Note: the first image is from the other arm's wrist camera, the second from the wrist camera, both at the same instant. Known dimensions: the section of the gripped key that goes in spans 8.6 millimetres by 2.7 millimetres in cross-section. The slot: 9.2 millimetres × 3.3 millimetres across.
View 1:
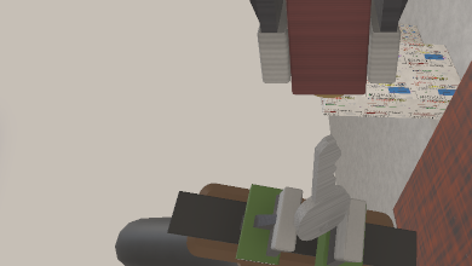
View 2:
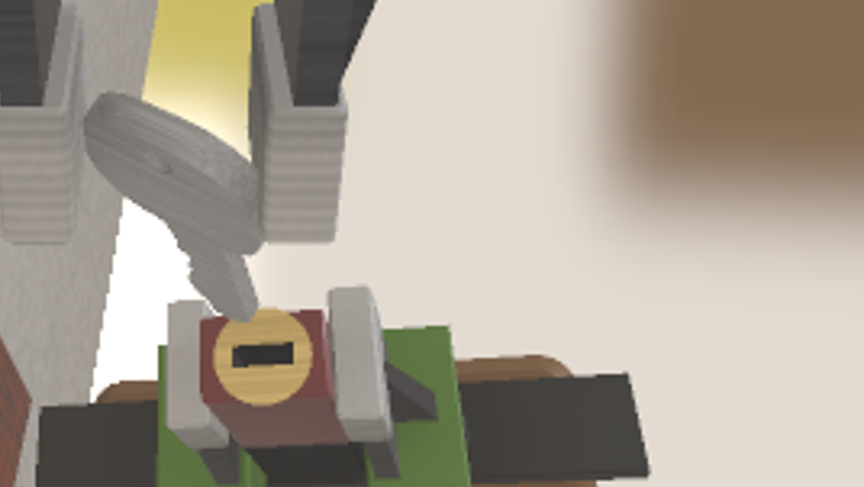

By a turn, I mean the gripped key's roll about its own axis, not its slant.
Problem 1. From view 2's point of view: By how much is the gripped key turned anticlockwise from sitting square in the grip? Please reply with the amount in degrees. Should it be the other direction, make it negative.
-32
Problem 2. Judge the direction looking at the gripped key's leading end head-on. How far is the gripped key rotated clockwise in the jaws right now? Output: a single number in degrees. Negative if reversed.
-32
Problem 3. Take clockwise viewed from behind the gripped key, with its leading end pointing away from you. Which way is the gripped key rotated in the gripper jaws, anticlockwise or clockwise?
Clockwise
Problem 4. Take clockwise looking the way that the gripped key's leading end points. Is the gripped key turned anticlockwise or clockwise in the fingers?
Clockwise
